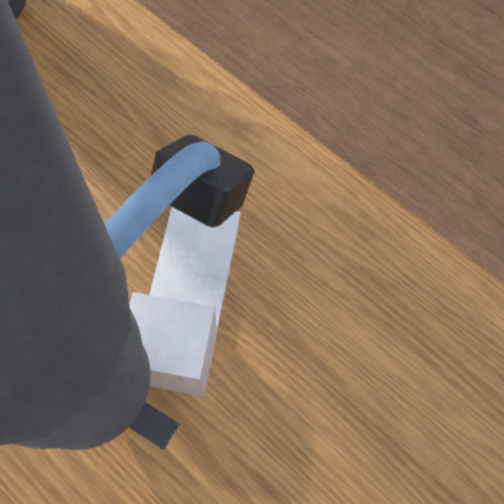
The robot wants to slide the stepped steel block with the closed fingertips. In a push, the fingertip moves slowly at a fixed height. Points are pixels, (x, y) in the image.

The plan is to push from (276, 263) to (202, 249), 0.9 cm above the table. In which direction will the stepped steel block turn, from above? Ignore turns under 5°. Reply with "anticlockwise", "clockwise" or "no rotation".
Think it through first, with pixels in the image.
In the image, it goes mostly left.
The center of mass is at (178, 320). Projected to the push's height, it's at (180, 326).
The push's line passes above the center of mass.
Pushing left, above the center of mass, turns it counterclockwise.
Answer: anticlockwise
